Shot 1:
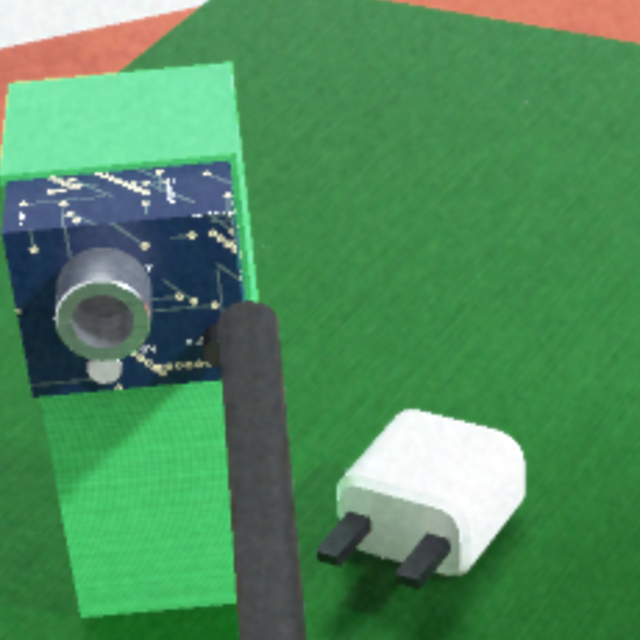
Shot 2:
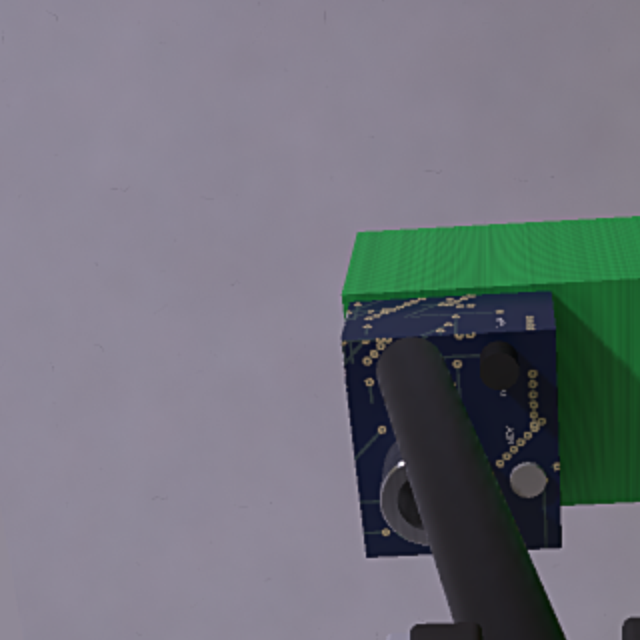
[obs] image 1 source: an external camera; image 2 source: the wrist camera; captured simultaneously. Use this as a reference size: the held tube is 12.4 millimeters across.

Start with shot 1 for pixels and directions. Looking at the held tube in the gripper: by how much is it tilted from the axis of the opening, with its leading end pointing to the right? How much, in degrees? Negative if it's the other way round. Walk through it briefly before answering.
Leading end at [248, 323]
50 mm back along its center line: [262, 501]
If it were straight, that would be at [255, 466]
The difference has a component of 7.7 px to the right
At about 5.26 px/mm, that's 7.7 / 5.26 = 1.5 mm
Its back end leans asin(1.5 / 50) = 2° that way, so its leading end points to the left
=> -2
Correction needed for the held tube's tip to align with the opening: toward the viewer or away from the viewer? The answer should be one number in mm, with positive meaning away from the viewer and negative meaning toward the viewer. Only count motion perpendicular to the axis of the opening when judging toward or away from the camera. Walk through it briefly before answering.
Shot 1: leading end at [248, 323], opening at [102, 321]
Shot 2: leading end at [410, 370], opening at [430, 501]
Let g be the gap along the axis, d the offset away from shot 1's camera, and s the offset to the right in shot 1
s ≈ 29.9 mm
In shot 1 it looks -1.1 mm out along the axis: 0.53 g + 0.84 d - 0.05 s = -1.1
In shot 2 it looks -5.1 mm across the axis (right is positive): 1.0 d - 0.03 s = -5.1
Solving: g = 7.4 mm, d = -4.2 mm
=> 4.2
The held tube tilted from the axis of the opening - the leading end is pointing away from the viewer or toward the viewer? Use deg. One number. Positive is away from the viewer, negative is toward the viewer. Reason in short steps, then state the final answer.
Leading end at [248, 323]
50 mm back along its center line: [262, 501]
If it were straight, that would be at [255, 466]
The difference has a component of 37.7 px away from the viewer
At about 4.26 px/mm, that's 37.7 / 4.26 = 8.8 mm
Its back end leans asin(8.8 / 50) = 10° that way, so its leading end points toward the viewer
=> -10
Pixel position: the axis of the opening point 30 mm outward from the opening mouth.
[99, 403]
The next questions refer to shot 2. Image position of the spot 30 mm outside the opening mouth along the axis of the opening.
[424, 580]
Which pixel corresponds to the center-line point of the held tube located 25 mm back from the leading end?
[431, 425]
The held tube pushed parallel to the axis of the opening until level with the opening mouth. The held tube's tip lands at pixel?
[412, 355]
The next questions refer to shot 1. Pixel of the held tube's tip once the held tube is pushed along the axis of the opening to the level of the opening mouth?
[247, 304]
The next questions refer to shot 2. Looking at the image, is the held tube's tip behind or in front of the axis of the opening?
in front
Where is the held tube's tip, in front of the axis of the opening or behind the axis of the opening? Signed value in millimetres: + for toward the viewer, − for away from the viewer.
29.7
